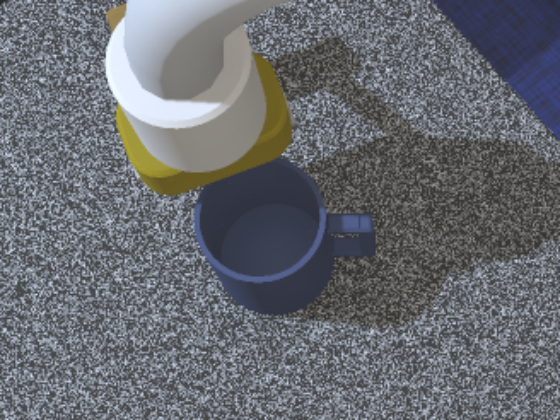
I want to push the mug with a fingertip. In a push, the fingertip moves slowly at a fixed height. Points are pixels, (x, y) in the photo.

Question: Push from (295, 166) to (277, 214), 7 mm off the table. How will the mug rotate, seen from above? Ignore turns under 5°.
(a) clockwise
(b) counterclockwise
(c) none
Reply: b
